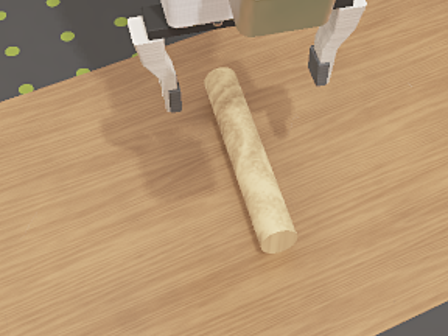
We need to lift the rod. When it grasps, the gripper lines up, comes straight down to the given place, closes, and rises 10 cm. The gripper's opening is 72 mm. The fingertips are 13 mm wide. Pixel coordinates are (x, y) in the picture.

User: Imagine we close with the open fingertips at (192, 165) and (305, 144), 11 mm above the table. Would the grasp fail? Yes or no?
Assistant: No
